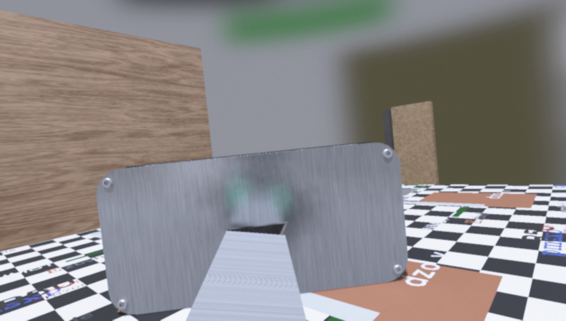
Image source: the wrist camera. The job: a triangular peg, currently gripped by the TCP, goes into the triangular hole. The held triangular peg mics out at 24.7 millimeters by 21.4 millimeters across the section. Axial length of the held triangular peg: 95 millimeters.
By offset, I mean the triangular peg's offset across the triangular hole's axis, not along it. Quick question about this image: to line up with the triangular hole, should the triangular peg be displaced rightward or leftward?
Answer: It should be displaced rightward.

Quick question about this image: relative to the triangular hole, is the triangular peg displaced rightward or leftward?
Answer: It's displaced leftward.

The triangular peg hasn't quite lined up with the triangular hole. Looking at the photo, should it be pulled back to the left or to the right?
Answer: It should be pulled back to the right.

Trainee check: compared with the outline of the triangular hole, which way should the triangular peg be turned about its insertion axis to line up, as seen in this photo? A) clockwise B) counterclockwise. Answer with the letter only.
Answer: B
